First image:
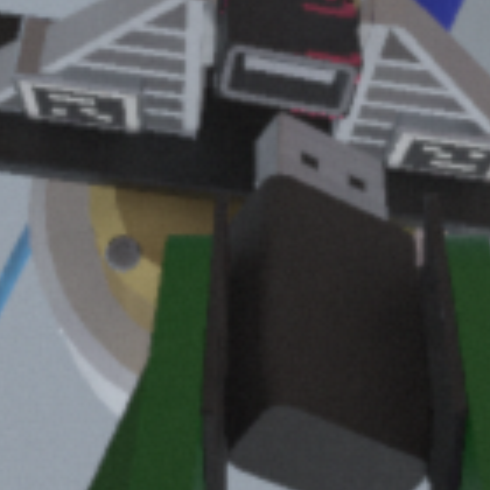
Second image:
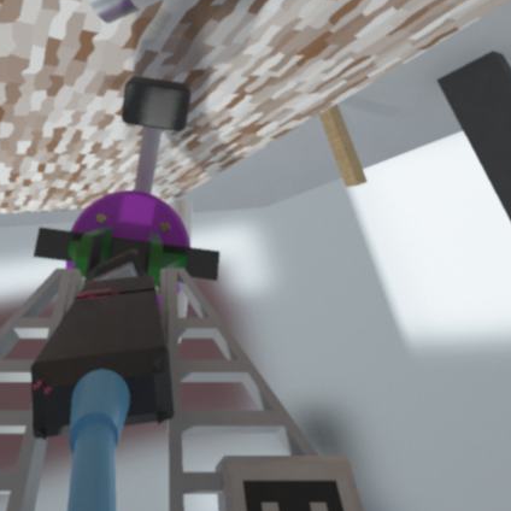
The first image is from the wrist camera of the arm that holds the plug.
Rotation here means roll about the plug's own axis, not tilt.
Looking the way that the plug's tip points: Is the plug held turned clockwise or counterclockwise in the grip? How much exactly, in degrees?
31.1 deg clockwise

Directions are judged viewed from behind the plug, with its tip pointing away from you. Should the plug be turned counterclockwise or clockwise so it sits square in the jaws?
counterclockwise
